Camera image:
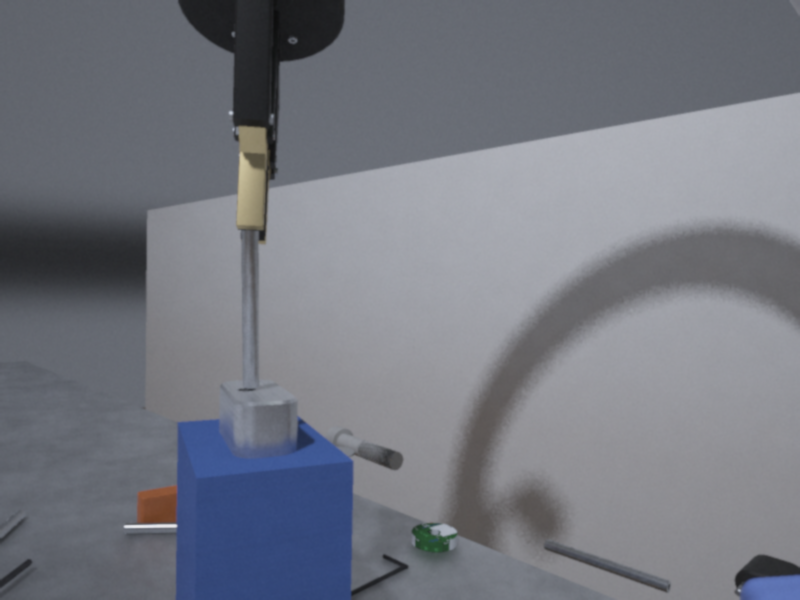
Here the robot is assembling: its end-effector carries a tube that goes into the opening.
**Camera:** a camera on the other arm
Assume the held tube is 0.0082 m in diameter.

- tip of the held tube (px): [251, 385]
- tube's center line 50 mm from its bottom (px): [250, 289]
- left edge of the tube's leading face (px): [242, 385]
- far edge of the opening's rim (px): [246, 388]
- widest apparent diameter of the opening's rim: 19 px
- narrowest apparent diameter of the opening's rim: 3 px
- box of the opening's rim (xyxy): [237, 388, 256, 391]
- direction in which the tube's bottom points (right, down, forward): [-0.04, 0.98, 0.21]
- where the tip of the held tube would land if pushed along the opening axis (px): [250, 389]

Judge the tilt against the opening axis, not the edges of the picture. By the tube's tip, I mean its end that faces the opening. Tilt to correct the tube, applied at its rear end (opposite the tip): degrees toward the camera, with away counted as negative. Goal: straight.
-10.3°

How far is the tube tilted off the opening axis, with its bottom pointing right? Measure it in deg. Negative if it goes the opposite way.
1.2
